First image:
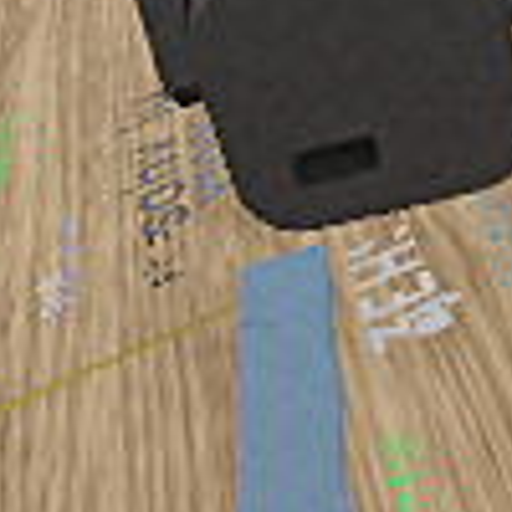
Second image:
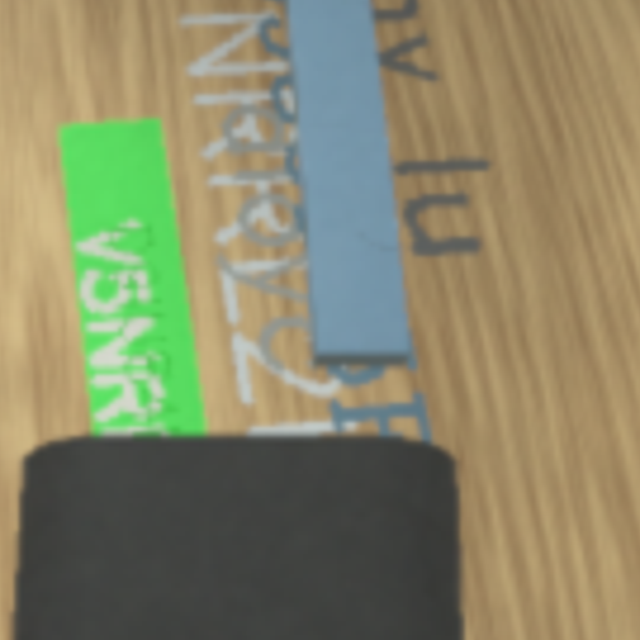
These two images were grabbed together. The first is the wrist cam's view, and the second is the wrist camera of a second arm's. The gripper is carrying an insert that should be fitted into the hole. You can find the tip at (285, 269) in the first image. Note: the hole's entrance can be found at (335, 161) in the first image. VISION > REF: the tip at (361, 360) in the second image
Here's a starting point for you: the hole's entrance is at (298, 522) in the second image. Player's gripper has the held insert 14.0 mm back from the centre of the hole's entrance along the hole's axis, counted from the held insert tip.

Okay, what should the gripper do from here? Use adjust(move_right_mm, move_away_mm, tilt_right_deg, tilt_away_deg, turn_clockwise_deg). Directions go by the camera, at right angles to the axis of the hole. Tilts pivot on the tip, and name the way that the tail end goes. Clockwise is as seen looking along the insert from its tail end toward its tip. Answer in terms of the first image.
adjust(4.6, -3.3, -2, 0, 4)
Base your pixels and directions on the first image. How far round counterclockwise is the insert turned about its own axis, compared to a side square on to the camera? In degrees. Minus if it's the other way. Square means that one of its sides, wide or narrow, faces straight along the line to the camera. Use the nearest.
+17
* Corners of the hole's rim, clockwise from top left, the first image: (286, 155), (374, 133), (383, 168), (297, 189)
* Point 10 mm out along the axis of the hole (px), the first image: (337, 214)
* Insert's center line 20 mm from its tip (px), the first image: (290, 405)
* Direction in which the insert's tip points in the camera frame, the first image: [0.08, -0.48, 0.87]
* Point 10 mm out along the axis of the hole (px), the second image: (297, 398)
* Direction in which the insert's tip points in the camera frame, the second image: [0.00, 0.92, -0.38]
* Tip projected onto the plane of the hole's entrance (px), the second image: (365, 529)
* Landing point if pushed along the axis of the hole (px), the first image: (287, 192)
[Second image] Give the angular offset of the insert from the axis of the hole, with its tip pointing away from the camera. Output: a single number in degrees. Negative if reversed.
0
